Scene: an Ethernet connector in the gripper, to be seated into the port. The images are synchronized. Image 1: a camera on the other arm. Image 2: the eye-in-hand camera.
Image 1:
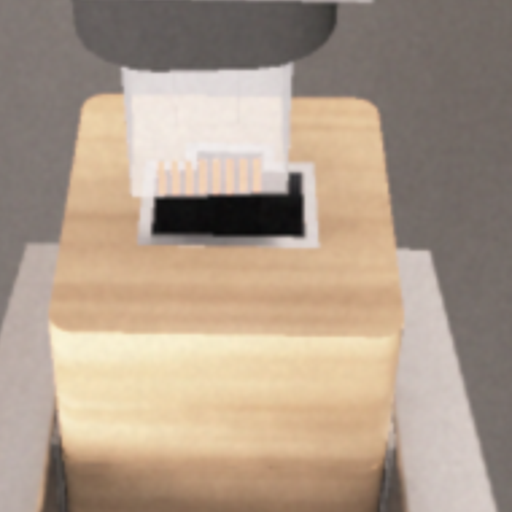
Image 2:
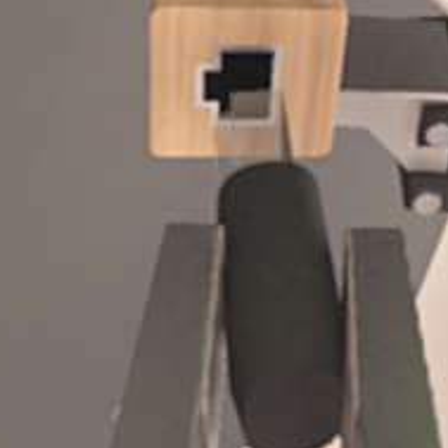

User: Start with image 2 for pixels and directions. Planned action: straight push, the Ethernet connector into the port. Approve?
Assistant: No. Swing the Ethernet connector's back end 3° left, pivoting on its tip. Turn it 3° clockwise, as seen from its back end. Shift the Ethernet connector 0.11 cm left and 0.17 cm to the near side. Then slide it straight in.
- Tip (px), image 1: [208, 163]
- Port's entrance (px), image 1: [228, 203]
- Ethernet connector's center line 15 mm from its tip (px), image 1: [205, 15]
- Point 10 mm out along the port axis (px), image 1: [230, 109]
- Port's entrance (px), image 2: [245, 85]
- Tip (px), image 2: [256, 123]
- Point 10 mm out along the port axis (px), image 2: [248, 138]
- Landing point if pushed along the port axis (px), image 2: [254, 95]
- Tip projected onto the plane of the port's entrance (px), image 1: [208, 214]
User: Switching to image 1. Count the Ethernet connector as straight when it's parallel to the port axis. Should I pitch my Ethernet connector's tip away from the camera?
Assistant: No.
